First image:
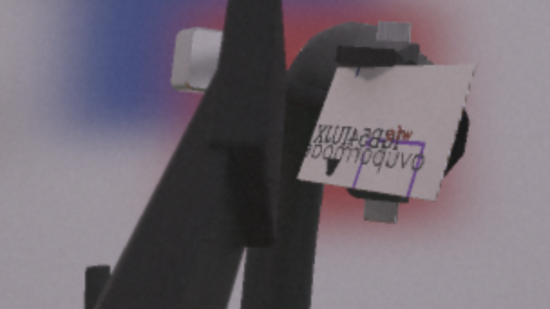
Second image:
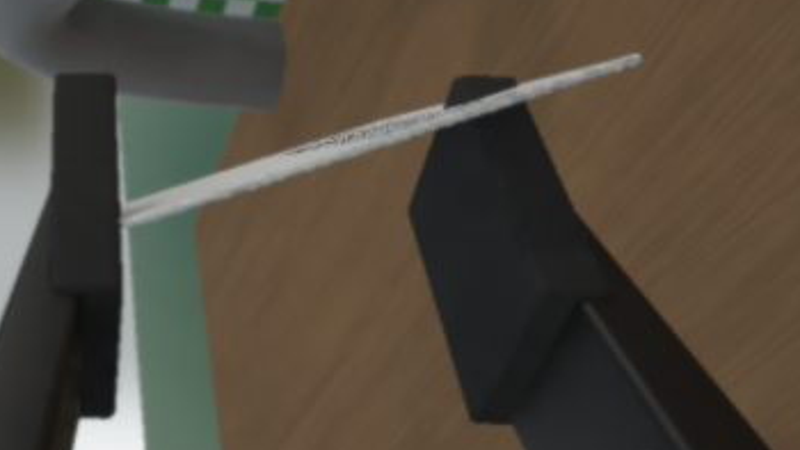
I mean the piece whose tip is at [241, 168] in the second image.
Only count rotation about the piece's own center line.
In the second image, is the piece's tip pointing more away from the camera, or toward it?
Away
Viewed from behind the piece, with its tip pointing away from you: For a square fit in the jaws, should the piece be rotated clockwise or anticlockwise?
Clockwise
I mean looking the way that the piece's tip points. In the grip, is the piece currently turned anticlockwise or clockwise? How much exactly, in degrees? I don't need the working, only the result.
Anticlockwise, 18°
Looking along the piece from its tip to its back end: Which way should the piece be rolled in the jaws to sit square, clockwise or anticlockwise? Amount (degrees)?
Anticlockwise, 18°
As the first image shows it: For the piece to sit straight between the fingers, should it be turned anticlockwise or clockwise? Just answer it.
Anticlockwise
